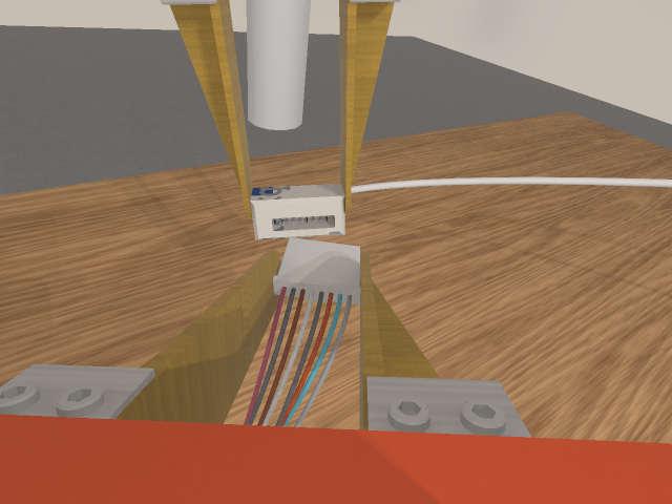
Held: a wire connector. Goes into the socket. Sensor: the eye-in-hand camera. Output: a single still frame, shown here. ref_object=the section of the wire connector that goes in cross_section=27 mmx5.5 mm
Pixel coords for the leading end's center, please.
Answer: (324, 247)

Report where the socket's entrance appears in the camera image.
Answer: (303, 223)

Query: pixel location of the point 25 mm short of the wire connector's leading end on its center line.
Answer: (317, 287)

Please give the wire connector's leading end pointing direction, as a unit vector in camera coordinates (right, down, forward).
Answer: [0.06, -0.52, 0.85]

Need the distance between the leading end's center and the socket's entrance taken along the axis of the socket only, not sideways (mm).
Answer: 28.6 mm

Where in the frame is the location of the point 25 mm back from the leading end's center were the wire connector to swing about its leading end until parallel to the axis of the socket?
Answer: (329, 287)

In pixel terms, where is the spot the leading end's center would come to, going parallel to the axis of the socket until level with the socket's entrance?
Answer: (319, 214)

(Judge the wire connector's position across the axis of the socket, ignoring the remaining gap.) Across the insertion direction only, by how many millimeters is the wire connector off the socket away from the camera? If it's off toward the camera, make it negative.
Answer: -3.6 mm

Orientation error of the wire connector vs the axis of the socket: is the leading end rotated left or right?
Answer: Right

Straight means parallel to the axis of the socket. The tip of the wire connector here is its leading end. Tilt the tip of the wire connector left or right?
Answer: Left

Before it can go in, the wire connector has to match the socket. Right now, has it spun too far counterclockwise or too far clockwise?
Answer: clockwise

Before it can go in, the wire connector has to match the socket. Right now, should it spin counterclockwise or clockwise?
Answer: counterclockwise

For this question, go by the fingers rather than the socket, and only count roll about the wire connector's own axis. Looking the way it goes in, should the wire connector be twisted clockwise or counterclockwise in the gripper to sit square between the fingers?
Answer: It should be twisted counterclockwise in the gripper.

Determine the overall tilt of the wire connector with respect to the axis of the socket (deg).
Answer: 9.0°
